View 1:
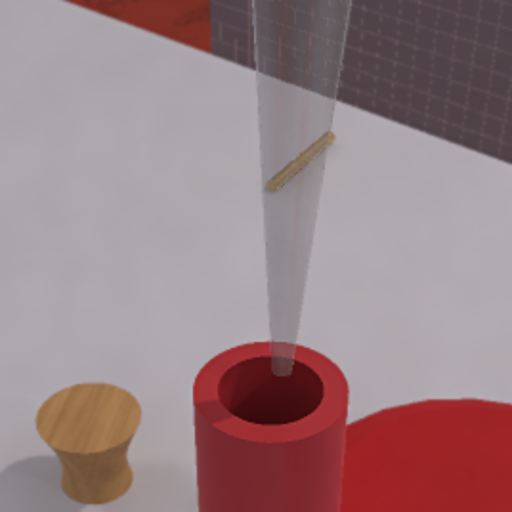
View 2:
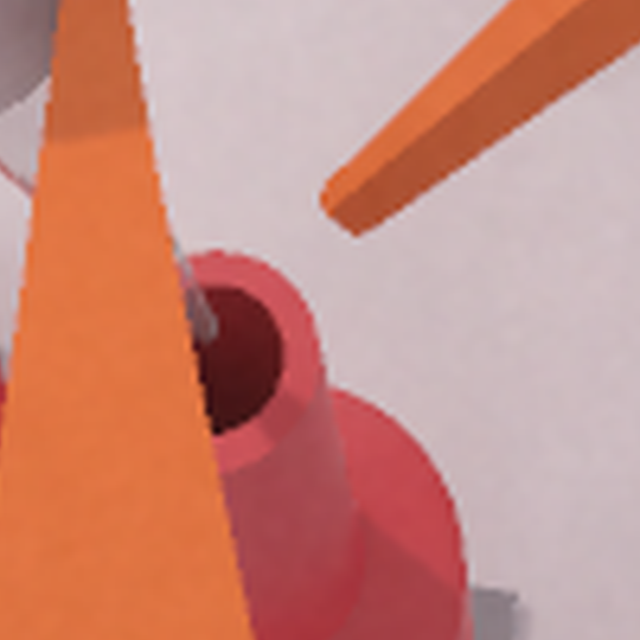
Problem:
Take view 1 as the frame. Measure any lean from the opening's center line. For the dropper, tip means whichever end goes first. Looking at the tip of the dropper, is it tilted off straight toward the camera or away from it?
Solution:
Toward

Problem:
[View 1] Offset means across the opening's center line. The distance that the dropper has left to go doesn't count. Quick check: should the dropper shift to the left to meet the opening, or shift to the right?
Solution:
It should shift to the left.

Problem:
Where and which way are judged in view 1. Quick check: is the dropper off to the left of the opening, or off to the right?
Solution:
It's off to the right.

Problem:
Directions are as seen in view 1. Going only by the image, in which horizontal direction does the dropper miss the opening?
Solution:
Rightward

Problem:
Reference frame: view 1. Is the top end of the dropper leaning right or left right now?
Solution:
Right

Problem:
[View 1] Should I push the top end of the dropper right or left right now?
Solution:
Left

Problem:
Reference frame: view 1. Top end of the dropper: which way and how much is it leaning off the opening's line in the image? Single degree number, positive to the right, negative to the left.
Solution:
2°
